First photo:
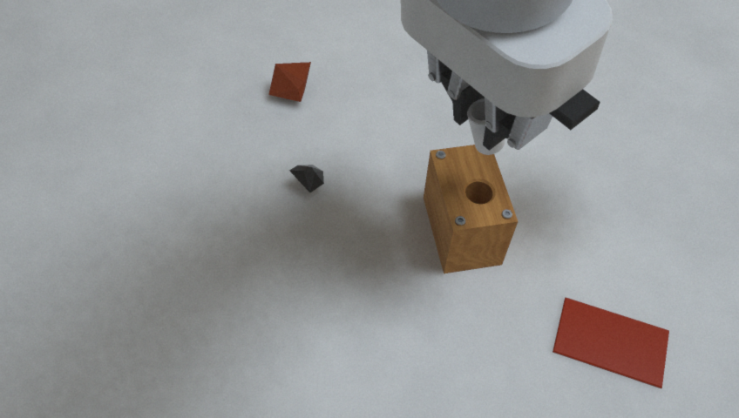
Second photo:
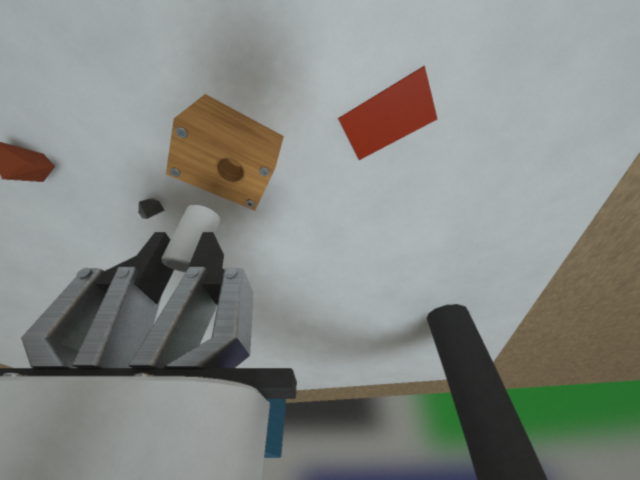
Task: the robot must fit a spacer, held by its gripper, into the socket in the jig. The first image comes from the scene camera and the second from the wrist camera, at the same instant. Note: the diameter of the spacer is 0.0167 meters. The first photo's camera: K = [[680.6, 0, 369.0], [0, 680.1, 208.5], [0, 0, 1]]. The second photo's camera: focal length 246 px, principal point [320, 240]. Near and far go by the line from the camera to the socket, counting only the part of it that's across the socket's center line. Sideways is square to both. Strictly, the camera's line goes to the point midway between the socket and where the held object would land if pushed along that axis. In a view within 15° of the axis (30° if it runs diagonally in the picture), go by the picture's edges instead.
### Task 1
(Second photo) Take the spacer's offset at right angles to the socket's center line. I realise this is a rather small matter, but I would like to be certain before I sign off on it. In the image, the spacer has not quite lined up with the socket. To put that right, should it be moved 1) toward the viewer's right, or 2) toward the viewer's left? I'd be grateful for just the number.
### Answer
1
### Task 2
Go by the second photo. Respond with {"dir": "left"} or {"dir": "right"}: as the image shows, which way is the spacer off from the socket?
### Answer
{"dir": "left"}
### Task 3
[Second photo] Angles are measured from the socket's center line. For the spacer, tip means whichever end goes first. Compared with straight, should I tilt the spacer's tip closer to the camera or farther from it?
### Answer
Farther from the camera.
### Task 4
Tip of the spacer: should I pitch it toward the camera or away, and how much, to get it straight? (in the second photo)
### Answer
Away, 17.0°
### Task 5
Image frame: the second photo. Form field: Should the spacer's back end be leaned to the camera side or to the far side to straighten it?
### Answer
The back end should be leaned 17.0° to the camera side.
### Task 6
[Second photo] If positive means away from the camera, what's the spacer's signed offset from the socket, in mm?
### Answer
+1.1 mm
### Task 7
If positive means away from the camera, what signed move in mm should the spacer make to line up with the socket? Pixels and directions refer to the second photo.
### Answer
-1.1 mm
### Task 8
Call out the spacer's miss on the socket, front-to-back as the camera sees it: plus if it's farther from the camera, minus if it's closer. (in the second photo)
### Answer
+1.1 mm
